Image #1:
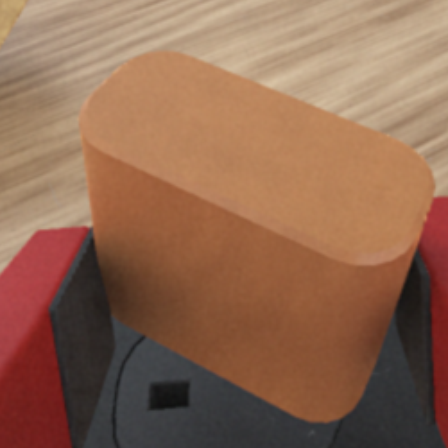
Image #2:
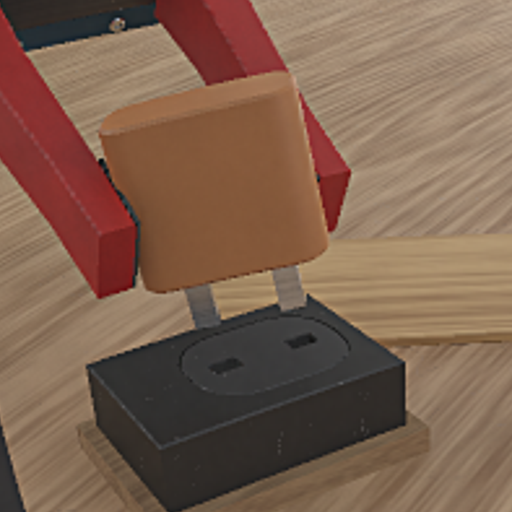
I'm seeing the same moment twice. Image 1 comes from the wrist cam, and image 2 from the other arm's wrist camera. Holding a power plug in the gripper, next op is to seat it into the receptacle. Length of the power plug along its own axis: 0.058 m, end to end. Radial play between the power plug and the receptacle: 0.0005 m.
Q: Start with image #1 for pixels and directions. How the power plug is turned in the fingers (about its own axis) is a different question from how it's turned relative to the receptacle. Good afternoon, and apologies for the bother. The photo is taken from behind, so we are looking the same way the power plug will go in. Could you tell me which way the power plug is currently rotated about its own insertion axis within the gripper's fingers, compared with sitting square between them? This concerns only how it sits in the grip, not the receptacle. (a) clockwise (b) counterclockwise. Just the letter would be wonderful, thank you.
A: a
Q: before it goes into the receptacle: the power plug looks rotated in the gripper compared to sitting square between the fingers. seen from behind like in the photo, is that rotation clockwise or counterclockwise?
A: clockwise
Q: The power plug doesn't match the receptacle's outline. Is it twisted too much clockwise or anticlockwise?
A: clockwise
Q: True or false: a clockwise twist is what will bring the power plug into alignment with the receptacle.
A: False
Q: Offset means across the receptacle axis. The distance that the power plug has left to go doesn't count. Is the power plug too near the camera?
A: Yes
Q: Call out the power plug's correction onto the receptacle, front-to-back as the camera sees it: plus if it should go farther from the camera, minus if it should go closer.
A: +1.4 mm
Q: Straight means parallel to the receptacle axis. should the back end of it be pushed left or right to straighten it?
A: left
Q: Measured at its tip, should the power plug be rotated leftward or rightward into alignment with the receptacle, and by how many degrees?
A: Rightward, 7°
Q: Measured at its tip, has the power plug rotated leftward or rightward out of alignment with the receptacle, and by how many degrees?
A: Leftward, 7°
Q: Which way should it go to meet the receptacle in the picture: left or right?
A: Left
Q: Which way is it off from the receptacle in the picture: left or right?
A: Right
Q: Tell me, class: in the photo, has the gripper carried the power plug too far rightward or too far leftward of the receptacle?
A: It has carried it too far rightward.
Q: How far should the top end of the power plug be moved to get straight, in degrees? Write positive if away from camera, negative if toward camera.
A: +6°
